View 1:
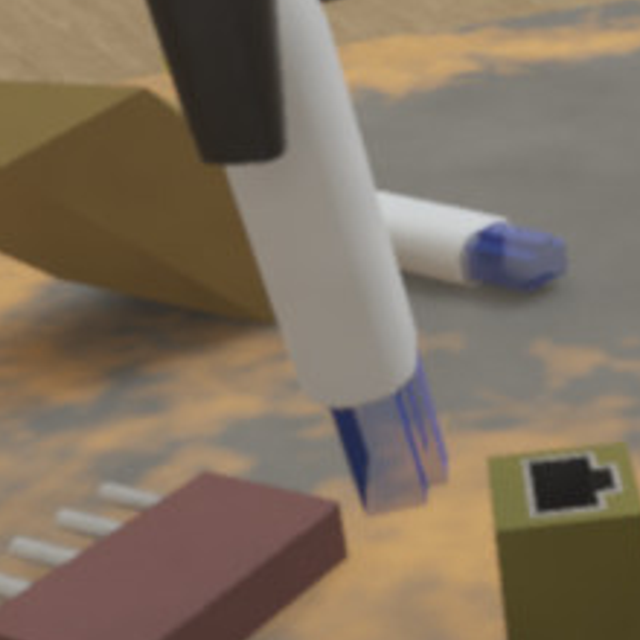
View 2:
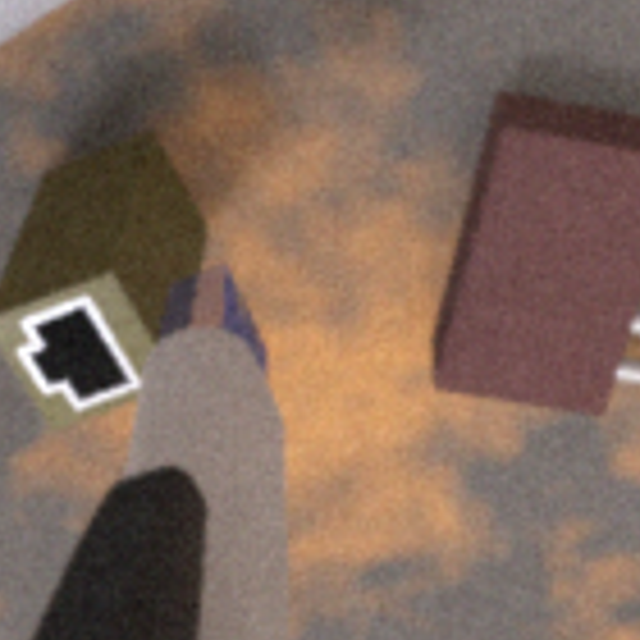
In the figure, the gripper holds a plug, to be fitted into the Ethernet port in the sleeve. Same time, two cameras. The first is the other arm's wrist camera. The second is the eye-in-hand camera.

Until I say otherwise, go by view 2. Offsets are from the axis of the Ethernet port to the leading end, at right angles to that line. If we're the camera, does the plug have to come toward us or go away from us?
away from us
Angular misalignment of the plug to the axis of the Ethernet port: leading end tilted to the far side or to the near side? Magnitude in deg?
8° to the far side
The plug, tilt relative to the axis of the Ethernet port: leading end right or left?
left
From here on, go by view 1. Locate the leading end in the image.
[398, 481]
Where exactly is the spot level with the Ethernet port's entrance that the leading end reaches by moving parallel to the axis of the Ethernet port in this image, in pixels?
[401, 503]
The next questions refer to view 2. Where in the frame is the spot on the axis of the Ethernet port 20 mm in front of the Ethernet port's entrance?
[39, 497]
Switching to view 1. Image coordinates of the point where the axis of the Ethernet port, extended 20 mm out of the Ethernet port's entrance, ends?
[548, 318]
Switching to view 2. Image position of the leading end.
[219, 316]
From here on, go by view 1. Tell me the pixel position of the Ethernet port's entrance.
[563, 484]
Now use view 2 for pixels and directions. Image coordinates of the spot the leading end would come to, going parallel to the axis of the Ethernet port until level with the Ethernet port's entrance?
[221, 299]
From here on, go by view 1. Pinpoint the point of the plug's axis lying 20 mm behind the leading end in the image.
[348, 322]
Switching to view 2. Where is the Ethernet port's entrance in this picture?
[81, 353]
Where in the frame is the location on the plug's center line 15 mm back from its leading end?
[213, 402]
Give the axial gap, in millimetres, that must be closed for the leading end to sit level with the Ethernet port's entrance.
2.8 mm
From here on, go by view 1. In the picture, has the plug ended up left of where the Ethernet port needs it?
Yes
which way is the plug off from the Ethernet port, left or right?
left
